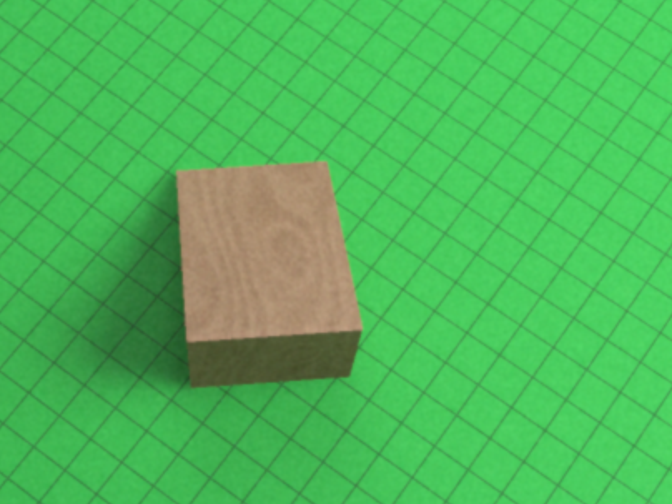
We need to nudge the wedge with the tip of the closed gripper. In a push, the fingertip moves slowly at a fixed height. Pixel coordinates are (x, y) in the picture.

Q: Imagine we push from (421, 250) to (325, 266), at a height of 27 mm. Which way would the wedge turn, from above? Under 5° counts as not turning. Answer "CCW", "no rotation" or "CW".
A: no rotation
